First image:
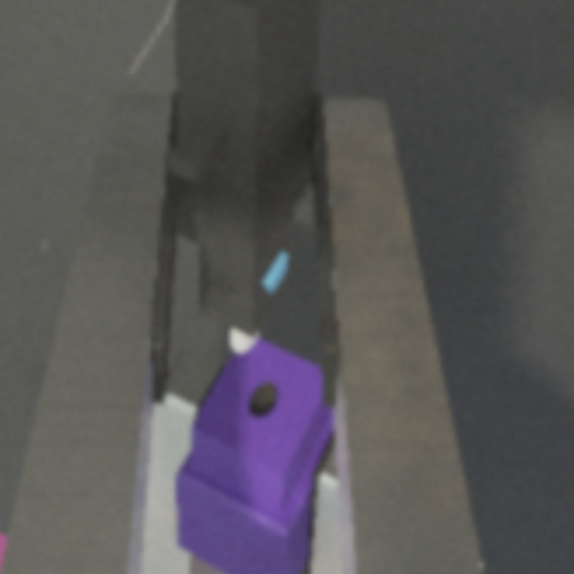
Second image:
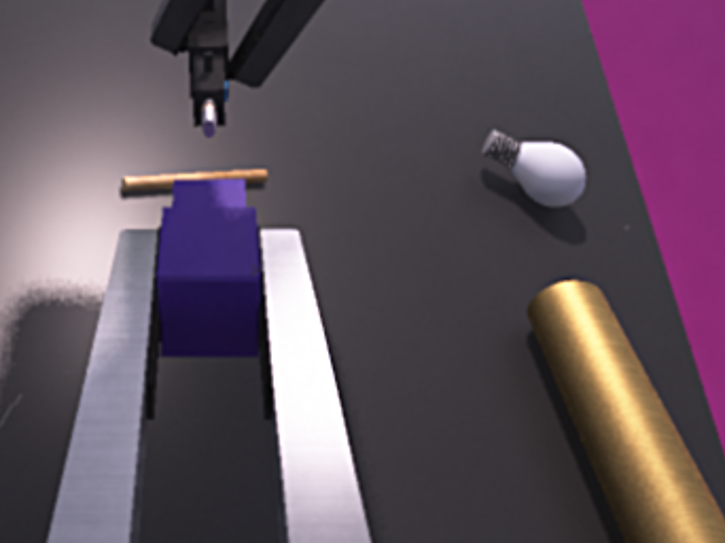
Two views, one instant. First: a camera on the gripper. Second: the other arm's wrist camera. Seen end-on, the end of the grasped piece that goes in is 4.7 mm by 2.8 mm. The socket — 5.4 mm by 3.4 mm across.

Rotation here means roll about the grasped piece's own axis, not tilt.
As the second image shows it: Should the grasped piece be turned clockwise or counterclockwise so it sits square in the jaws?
clockwise
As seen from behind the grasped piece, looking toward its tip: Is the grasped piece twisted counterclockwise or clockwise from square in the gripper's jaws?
clockwise
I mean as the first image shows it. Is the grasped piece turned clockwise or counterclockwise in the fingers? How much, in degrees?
clockwise, 28°
